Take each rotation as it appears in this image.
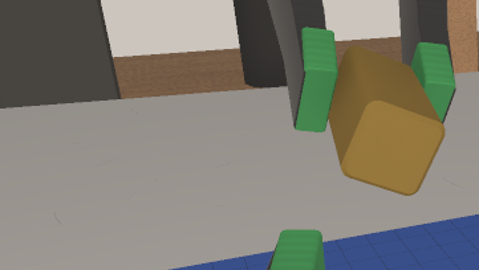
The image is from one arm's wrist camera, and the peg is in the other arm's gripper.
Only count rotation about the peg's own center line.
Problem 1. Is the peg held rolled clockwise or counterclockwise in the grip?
Clockwise
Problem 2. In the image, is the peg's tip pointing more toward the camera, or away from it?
Toward
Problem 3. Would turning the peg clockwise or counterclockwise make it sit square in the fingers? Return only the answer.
Counterclockwise
